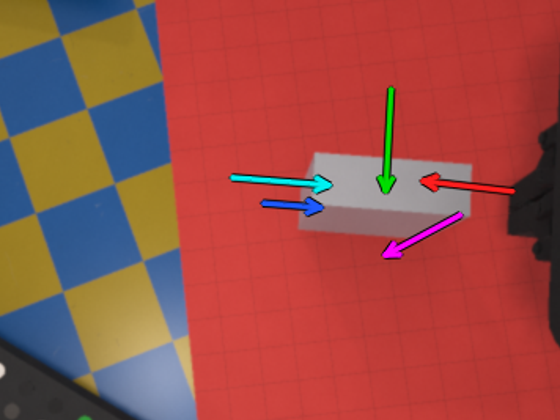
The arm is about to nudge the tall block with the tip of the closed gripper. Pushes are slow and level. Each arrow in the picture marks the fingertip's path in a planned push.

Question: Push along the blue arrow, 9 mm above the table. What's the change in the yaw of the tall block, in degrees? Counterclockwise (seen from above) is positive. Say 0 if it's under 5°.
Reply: 0
